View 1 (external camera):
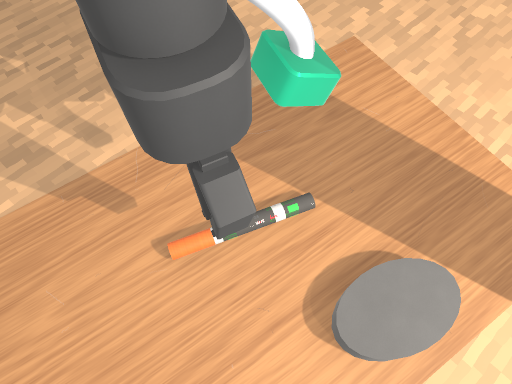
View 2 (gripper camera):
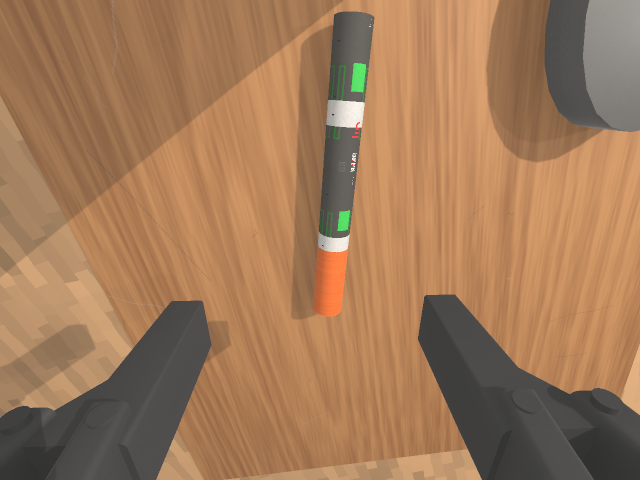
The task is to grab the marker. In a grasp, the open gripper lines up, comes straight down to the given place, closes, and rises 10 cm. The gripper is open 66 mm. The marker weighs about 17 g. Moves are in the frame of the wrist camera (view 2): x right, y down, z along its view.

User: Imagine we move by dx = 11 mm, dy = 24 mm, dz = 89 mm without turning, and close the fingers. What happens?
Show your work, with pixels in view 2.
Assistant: Open fingertips: (280, 323) and (391, 320)
Their height above the table: 7 mm
Way in: clear.
Between the pads: nothing. They close 2 mm to the side of it.
Answer: The fingers miss it, and close on air.

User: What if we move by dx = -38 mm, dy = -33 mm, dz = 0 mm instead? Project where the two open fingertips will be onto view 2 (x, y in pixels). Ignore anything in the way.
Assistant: (82, 217) and (297, 213)

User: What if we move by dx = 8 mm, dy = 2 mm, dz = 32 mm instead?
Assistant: (256, 308) and (415, 304)

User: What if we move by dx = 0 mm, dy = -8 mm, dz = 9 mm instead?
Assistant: (217, 293) and (412, 288)

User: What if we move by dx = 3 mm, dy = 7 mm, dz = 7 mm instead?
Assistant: (224, 340) and (423, 334)

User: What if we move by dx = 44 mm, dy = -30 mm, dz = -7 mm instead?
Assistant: (353, 225) and (581, 220)

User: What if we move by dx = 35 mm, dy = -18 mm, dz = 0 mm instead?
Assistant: (322, 264) and (534, 260)
